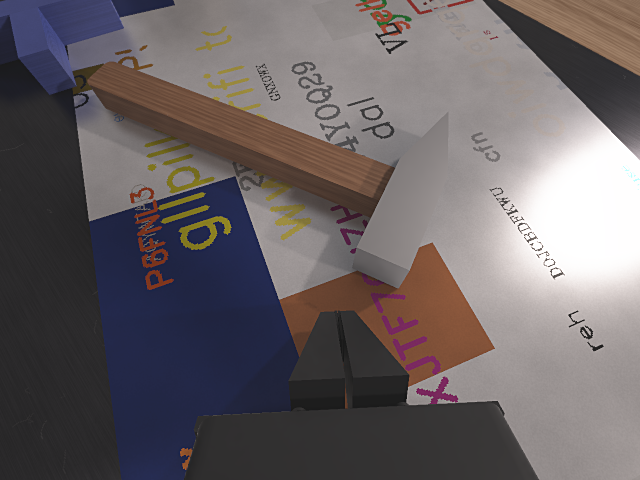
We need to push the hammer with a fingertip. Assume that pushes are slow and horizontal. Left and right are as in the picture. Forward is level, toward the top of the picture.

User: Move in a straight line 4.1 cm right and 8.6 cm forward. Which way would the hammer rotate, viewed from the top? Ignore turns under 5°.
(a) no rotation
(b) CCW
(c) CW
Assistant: b

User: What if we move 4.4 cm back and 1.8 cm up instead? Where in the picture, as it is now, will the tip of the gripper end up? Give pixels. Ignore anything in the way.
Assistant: [341, 423]

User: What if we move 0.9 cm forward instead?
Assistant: [336, 301]

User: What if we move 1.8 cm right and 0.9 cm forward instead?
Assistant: [373, 303]
